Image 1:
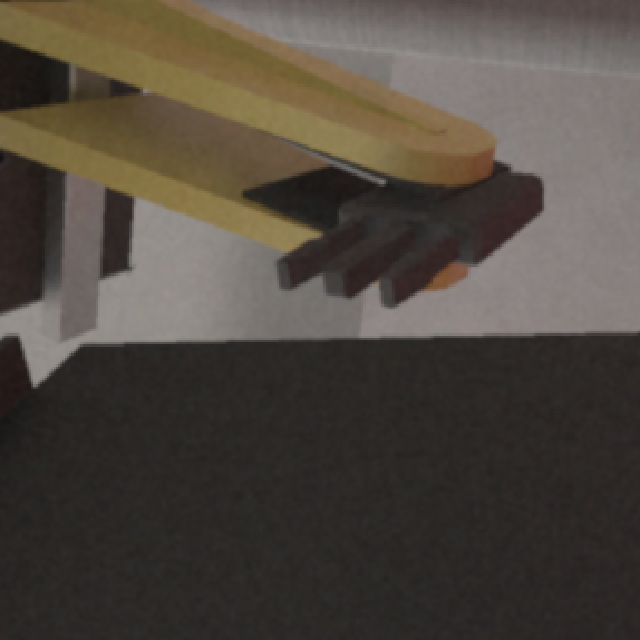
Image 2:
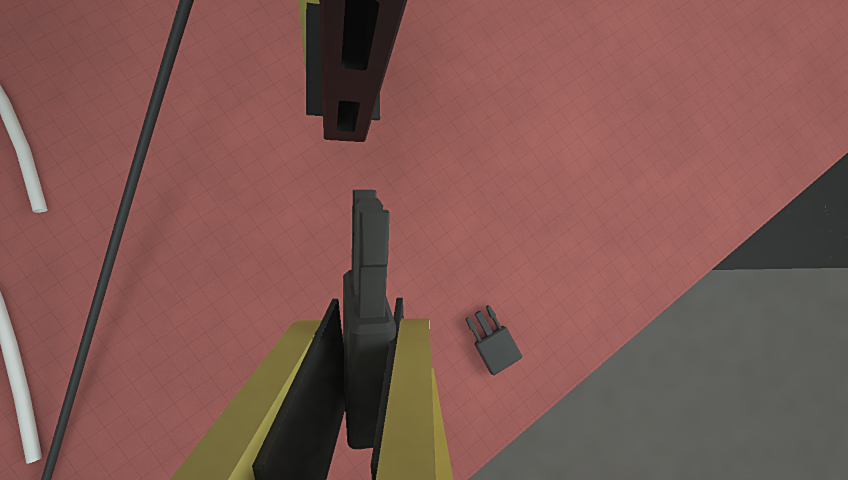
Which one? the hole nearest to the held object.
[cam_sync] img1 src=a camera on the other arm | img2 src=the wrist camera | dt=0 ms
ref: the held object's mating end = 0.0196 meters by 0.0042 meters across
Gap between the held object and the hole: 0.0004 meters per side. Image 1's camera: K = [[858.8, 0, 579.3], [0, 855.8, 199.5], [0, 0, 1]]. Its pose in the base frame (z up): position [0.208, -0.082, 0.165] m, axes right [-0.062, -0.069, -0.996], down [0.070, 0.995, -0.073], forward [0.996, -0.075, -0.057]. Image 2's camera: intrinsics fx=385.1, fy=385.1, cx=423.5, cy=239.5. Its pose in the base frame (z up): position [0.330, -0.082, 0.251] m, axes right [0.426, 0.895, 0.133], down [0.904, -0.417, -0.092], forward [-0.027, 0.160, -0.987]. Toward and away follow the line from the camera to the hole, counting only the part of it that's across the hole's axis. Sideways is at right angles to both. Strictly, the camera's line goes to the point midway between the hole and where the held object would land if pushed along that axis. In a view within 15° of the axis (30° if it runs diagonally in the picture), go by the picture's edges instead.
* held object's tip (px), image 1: (333, 284)
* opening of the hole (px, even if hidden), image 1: (264, 392)
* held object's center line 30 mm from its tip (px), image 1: (452, 206)
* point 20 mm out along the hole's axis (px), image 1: (322, 298)
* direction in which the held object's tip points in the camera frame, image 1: [-0.37, 0.32, -0.87]
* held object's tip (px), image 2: (368, 199)
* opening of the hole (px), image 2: (357, 39)
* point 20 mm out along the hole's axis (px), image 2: (358, 156)
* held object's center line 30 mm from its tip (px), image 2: (364, 359)
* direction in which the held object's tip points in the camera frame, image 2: [0.07, -0.95, -0.30]
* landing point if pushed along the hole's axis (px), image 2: (367, 38)
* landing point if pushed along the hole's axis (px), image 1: (258, 406)

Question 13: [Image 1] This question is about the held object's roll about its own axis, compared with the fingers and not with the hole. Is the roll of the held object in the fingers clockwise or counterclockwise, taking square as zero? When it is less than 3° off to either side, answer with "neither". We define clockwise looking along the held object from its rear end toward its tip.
clockwise

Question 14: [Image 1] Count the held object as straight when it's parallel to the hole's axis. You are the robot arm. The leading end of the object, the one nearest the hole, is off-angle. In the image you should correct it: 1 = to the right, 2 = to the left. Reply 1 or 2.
1

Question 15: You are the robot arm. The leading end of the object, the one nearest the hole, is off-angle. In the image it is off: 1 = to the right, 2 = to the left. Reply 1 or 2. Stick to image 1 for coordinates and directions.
2

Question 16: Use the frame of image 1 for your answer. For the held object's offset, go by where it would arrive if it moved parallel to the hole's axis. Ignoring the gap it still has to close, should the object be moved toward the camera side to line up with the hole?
Yes

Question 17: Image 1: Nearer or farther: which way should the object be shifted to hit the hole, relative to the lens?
Nearer

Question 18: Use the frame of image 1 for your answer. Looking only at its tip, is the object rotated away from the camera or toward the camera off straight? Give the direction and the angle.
Away from the camera, 12.5°
